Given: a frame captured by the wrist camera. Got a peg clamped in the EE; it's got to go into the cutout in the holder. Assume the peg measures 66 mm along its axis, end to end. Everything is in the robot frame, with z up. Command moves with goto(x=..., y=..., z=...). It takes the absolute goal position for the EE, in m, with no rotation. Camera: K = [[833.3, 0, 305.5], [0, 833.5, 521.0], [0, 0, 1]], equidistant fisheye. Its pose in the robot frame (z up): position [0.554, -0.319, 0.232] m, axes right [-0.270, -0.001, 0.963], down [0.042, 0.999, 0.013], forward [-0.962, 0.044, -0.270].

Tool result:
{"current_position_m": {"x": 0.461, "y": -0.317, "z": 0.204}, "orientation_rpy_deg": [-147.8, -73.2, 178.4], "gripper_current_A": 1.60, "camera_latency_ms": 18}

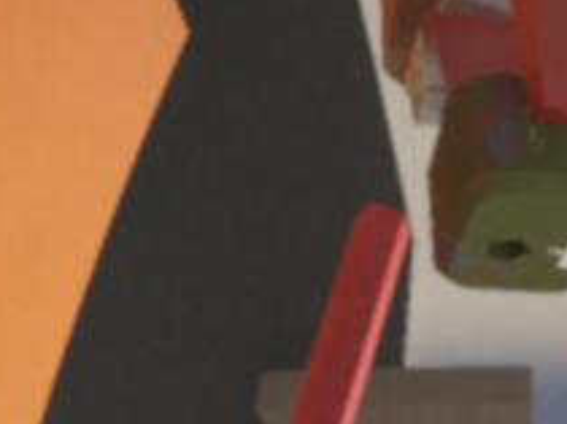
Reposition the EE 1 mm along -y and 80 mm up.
goto(x=0.461, y=-0.318, z=0.284)
